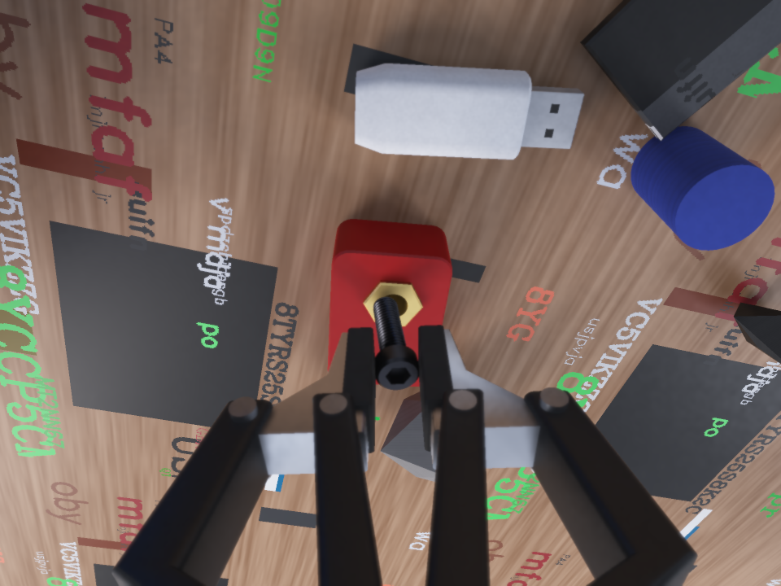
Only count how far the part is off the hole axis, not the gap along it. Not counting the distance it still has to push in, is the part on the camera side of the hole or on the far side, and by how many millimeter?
On the camera side, 1 mm.
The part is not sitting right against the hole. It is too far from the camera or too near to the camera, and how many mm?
Too near to the camera, by 1 mm.
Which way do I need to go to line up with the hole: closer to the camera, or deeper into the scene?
Deeper into the scene.
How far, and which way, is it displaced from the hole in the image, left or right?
2 mm left
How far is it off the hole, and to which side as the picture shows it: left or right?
2 mm to the left
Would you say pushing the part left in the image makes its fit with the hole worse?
Yes
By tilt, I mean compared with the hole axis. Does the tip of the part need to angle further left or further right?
Further right
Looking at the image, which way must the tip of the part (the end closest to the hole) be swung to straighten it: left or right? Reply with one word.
right
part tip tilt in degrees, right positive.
-6.4
